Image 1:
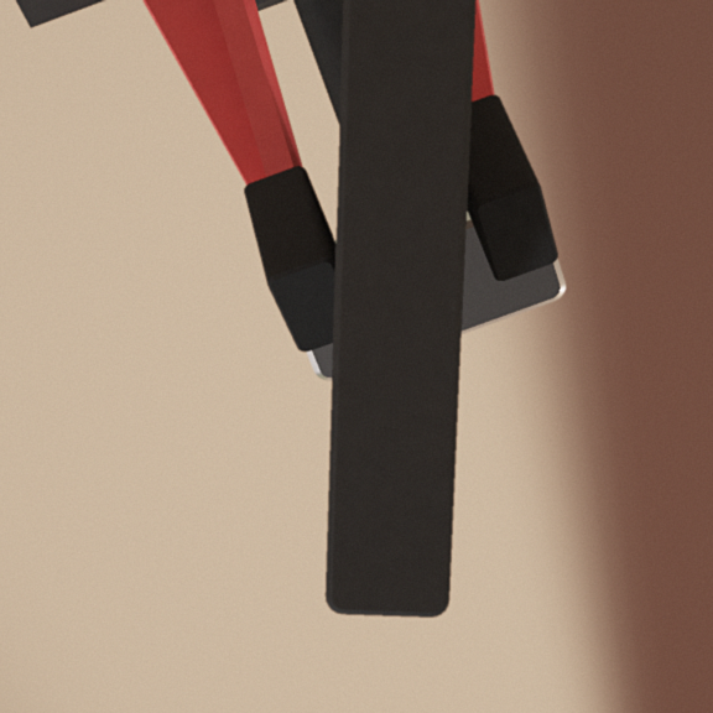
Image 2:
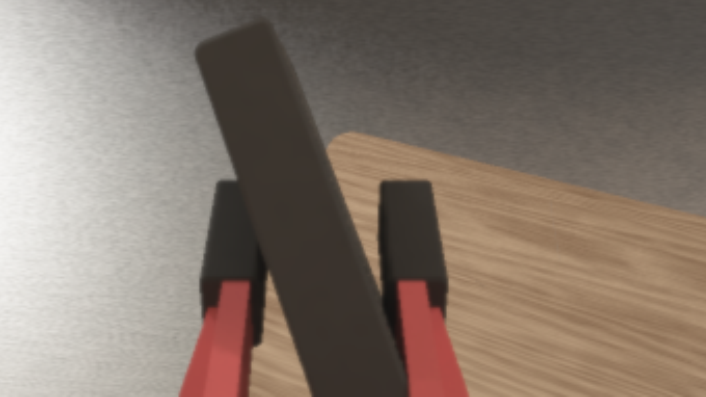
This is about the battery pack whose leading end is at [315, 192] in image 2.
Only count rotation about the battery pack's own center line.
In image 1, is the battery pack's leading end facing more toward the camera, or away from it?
Toward

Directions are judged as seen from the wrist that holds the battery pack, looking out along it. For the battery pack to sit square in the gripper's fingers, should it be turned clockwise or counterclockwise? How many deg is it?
Clockwise, 22°

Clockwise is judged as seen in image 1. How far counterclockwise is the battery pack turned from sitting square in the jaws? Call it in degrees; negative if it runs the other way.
-22

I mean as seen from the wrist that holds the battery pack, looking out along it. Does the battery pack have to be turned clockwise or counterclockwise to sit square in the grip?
Clockwise

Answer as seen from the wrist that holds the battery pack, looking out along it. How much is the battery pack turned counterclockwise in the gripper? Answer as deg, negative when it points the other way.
22
